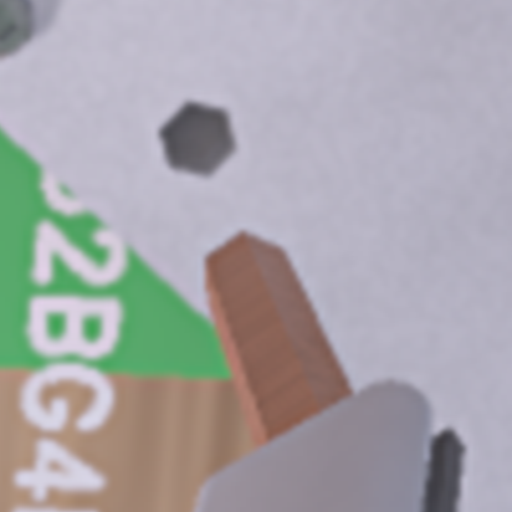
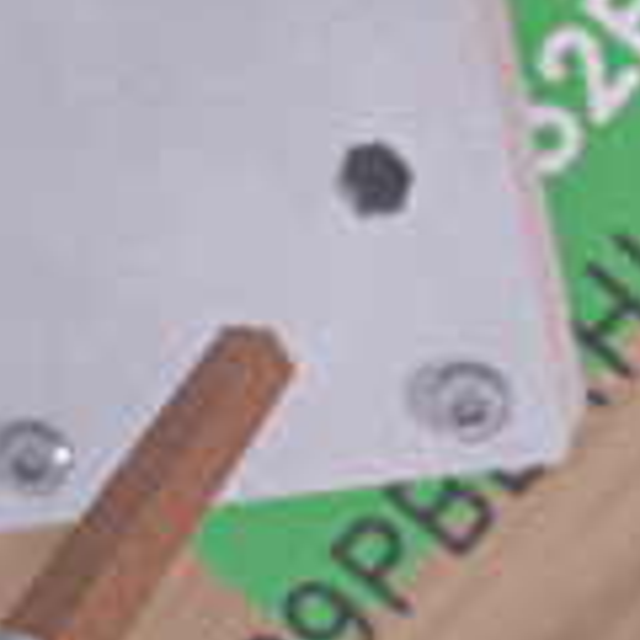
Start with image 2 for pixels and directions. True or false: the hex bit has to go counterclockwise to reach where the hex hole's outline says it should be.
True.
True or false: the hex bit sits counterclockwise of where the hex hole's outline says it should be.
False.
